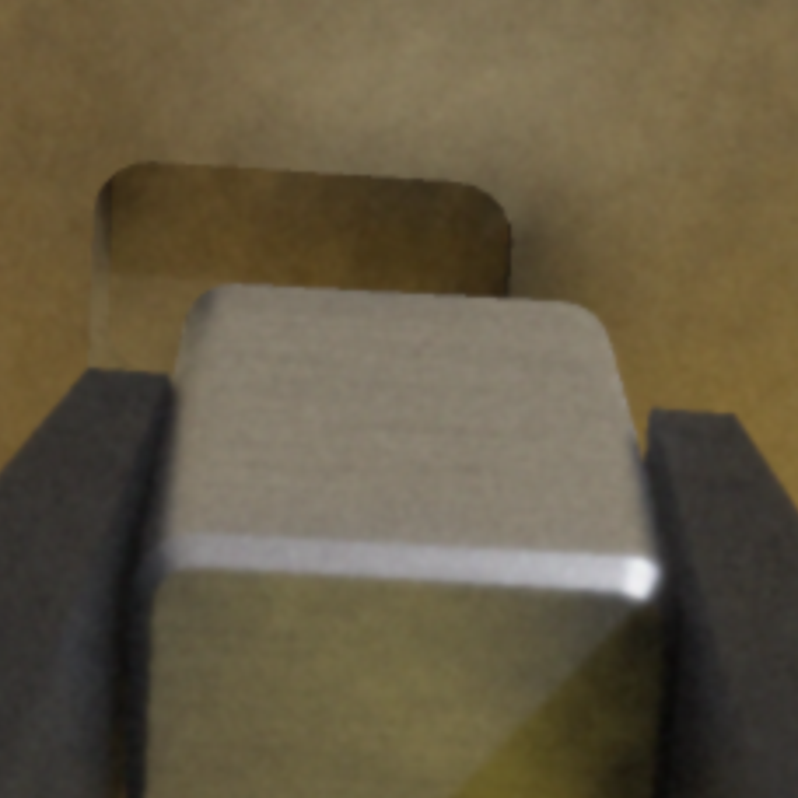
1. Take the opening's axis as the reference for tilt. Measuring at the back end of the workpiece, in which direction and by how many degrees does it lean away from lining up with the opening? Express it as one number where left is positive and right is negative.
-2°
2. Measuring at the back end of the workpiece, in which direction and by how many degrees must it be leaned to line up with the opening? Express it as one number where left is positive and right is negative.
+2°
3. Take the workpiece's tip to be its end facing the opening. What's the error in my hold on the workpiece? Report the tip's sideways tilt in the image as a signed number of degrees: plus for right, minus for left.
-2°
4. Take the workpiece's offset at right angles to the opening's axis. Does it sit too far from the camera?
Yes.
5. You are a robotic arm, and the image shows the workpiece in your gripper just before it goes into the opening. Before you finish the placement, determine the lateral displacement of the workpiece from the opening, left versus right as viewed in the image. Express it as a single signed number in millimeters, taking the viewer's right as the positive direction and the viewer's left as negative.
+5.8 mm
